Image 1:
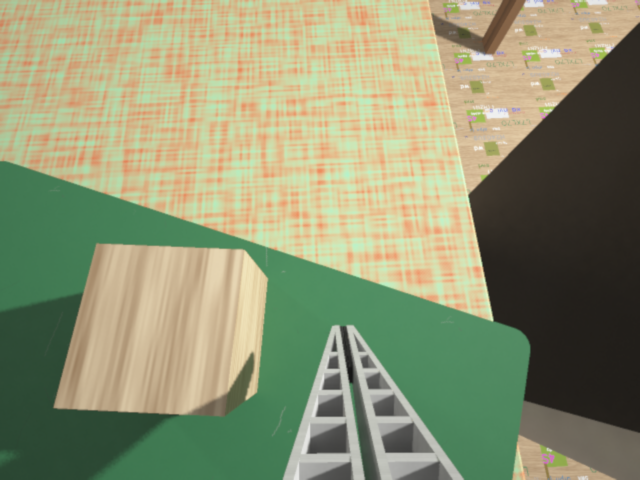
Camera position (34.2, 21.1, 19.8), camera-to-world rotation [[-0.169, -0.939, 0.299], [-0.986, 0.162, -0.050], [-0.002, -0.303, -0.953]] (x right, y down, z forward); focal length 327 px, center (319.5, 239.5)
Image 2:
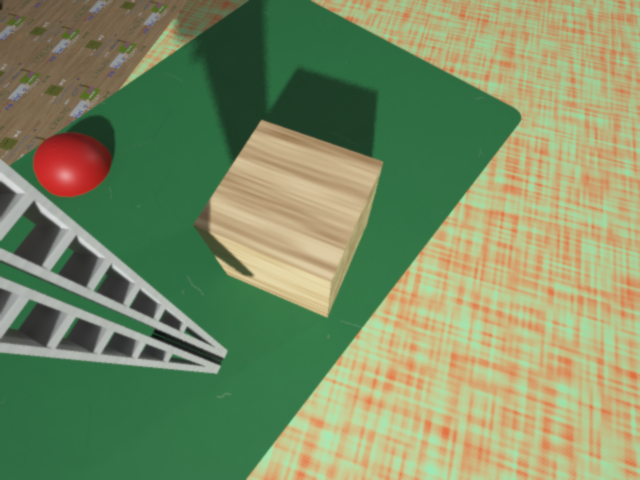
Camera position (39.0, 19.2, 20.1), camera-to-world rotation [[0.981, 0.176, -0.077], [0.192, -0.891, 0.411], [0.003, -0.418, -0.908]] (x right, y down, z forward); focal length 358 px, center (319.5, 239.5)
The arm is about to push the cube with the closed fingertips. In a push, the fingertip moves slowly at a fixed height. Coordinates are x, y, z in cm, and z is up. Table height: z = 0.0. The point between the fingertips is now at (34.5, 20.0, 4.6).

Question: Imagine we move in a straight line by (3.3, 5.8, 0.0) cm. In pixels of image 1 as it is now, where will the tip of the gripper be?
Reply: (208, 282)

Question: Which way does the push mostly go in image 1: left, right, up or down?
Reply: left

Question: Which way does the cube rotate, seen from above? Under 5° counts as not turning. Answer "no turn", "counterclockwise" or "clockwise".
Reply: counterclockwise

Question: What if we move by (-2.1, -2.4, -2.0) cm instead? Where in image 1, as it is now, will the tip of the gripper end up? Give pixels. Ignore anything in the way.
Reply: (395, 370)

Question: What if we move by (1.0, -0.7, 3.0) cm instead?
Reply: (361, 300)
